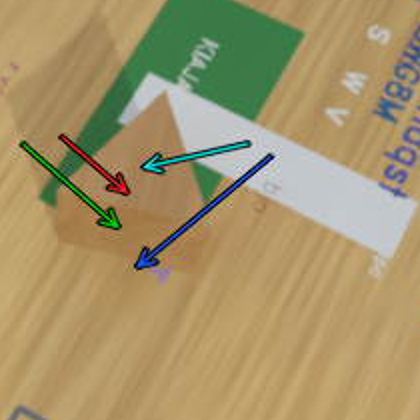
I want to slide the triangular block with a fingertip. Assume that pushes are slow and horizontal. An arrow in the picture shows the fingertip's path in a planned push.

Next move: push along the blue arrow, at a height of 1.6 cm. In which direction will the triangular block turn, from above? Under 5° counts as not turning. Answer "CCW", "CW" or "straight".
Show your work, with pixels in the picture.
The push goes from (270, 156) to (138, 265).
In the picture, it goes mostly left.
The center of mass is at (139, 195). Projected to the push's height, it's at (138, 201).
The push's line passes below the center of mass.
Pushing left, below the center of mass, turns it clockwise.
Answer: CW
